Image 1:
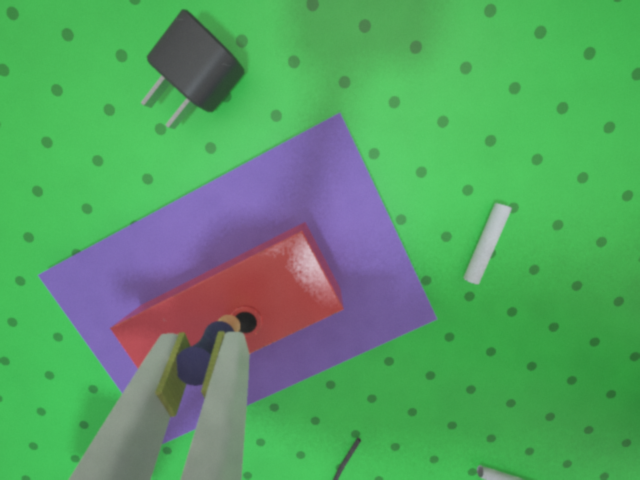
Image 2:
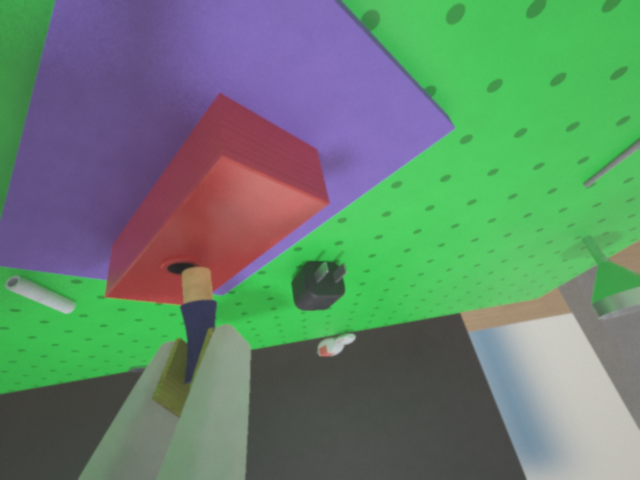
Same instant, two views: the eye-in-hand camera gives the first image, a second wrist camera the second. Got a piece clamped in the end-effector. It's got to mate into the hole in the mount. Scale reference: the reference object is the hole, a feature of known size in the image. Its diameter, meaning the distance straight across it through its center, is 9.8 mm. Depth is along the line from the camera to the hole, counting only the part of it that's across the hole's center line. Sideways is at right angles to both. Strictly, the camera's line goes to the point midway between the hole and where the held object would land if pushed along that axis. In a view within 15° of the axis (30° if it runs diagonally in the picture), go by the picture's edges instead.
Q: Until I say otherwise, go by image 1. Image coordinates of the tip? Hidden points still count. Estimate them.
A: (228, 325)
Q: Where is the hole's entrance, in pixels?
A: (245, 322)
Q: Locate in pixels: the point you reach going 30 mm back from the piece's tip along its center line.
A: (201, 358)
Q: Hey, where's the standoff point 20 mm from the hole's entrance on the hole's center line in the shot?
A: (232, 348)
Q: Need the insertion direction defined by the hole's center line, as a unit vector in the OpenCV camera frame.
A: [0.01, -0.20, 0.98]
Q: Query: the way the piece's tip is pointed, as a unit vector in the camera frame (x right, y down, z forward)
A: [0.01, -0.08, 1.00]
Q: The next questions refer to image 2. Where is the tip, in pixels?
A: (196, 271)
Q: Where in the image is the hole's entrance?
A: (181, 268)
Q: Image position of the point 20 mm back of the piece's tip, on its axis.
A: (200, 329)
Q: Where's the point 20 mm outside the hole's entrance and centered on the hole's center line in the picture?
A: (180, 323)
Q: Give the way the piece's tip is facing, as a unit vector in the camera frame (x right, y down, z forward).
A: [-0.22, -0.90, 0.38]
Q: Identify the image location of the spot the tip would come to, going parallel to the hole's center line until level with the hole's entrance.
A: (196, 263)
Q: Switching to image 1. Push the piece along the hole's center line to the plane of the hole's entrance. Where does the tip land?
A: (230, 322)
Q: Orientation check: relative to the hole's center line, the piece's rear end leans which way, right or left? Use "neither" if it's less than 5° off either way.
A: neither
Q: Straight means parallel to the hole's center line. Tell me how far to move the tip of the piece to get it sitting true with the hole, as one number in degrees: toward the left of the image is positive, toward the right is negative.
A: 4°
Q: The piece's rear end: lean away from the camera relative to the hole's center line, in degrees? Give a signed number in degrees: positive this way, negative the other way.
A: -6
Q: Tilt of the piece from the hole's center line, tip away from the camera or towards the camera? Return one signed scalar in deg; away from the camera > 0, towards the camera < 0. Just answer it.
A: +6
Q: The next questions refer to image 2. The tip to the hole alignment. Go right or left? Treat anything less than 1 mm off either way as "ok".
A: Left
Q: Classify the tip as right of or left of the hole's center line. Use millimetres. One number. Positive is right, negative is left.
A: +5
